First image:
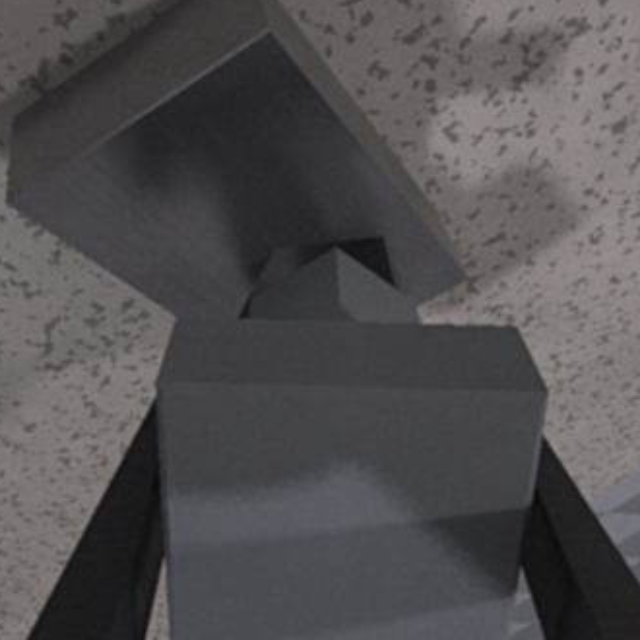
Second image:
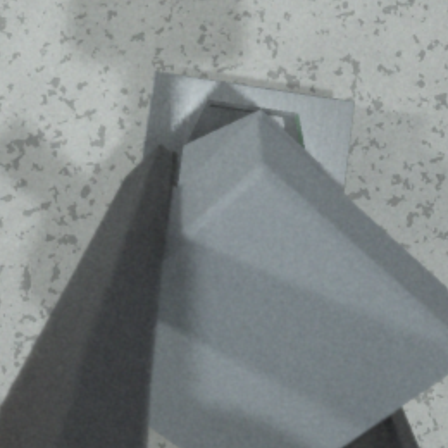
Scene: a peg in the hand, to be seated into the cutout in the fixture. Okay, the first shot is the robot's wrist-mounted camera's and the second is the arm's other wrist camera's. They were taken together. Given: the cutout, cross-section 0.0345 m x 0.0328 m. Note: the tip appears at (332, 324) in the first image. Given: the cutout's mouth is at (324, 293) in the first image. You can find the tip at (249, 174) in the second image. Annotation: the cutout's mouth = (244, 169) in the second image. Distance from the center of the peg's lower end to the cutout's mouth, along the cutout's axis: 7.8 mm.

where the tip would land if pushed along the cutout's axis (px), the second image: (244, 171)
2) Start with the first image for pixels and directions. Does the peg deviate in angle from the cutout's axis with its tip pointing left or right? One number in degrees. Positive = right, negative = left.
7.5
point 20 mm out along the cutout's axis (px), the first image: (350, 378)
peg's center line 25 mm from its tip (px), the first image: (336, 405)
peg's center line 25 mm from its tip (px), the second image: (253, 241)
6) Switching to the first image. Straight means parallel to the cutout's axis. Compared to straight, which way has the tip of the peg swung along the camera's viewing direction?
Away from the camera
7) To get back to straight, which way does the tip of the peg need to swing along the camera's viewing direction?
Toward the camera
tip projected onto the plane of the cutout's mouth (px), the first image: (322, 293)
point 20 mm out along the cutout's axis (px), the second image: (256, 176)
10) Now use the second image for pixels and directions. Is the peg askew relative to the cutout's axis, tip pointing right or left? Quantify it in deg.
5.0° right
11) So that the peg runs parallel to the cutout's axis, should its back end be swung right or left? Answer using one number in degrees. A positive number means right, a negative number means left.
5.0
